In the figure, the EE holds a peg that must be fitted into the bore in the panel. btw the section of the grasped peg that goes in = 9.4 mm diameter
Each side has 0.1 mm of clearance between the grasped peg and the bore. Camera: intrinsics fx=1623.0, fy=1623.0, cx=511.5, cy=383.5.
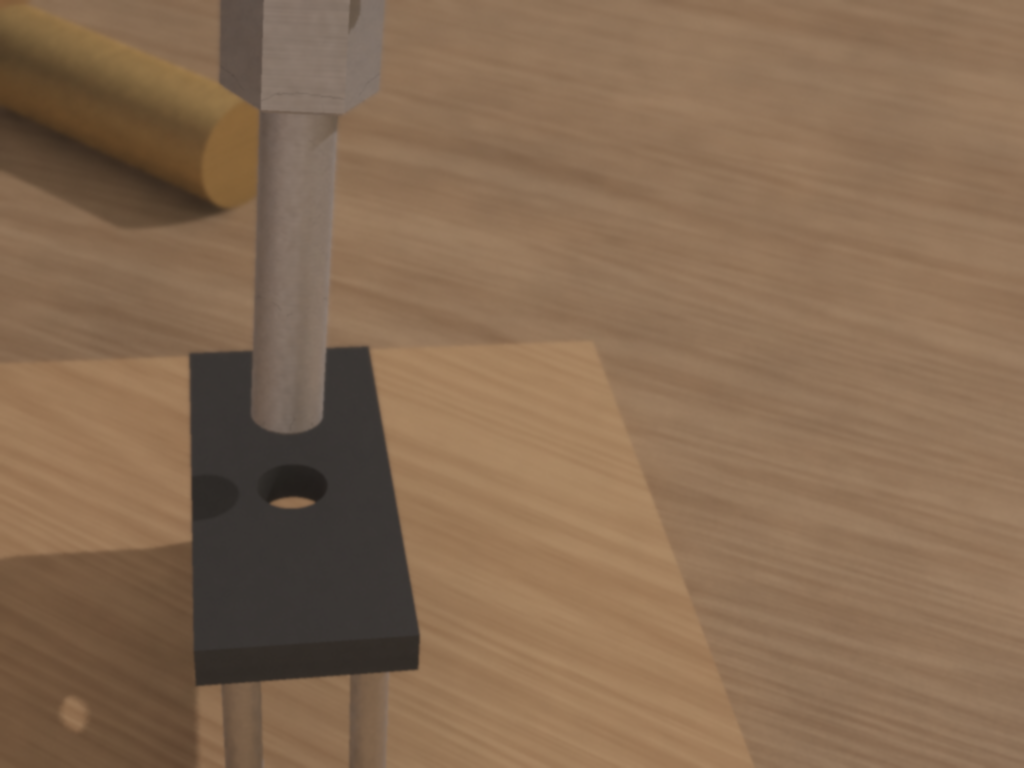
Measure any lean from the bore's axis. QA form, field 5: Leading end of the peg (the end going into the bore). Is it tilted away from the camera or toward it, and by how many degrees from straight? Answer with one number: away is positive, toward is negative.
-5°
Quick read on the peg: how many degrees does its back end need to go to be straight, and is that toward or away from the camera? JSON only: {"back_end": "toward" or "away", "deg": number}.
{"back_end": "toward", "deg": 5}
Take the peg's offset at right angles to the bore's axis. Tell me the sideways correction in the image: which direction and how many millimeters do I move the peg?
Right, 0.6 mm
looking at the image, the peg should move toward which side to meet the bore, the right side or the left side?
the right side
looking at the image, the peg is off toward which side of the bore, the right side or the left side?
the left side
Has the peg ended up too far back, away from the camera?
Yes
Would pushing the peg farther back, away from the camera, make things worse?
Yes
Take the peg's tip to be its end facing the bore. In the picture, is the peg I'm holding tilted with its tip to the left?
Yes
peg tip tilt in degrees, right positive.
-3
